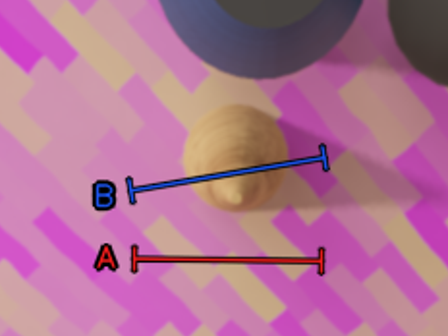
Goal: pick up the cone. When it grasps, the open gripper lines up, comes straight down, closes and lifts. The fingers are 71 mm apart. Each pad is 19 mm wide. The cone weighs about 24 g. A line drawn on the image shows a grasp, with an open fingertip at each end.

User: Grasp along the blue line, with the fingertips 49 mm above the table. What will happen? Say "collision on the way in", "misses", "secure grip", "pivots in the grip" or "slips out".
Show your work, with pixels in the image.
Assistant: Open fingertips: (130, 190) and (324, 157)
Way in: clear.
The fingers overlap it by 24 mm from their tips.
Width at the pads: 16 mm
Once gripped, the pads press on it about 15° from head-on.
Weight: about 24 g
Center of mass: (235, 168), 1 mm horizontally from the middle of where it's gripped
The pads can hold that.
Answer: secure grip
